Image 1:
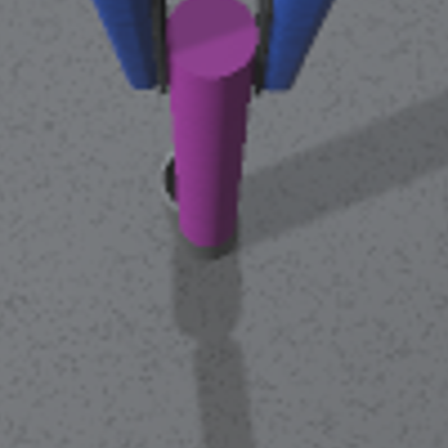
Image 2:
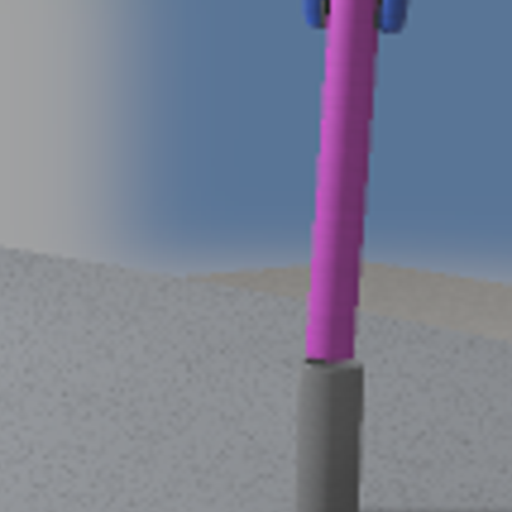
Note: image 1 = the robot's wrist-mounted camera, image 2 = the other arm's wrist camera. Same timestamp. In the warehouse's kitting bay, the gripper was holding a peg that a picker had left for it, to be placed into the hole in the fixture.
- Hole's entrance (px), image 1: [195, 177]
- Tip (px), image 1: [207, 219]
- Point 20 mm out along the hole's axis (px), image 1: [189, 143]
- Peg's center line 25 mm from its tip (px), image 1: [208, 180]
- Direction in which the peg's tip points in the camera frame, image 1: [-0.02, 0.18, 0.98]
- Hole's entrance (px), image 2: [331, 361]
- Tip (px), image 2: [329, 355]
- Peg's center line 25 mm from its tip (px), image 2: [337, 243]
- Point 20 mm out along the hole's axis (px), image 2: [333, 275]
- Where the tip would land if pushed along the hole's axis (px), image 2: [329, 370]
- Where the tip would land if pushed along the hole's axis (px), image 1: [208, 224]
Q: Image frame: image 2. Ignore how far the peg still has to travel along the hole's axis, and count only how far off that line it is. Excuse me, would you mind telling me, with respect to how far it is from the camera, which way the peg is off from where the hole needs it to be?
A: Too near the camera
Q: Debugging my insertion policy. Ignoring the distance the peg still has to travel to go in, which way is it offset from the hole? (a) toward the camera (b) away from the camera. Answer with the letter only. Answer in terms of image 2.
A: a
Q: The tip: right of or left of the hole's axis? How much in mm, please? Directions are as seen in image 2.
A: Left, 0.5 mm
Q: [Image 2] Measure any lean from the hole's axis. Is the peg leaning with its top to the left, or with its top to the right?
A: Top to the right
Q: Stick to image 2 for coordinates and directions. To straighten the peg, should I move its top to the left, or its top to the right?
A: Top to the left
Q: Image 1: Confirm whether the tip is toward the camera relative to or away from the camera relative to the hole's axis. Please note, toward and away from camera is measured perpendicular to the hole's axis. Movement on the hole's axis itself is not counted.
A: Toward
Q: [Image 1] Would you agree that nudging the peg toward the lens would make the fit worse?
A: Yes
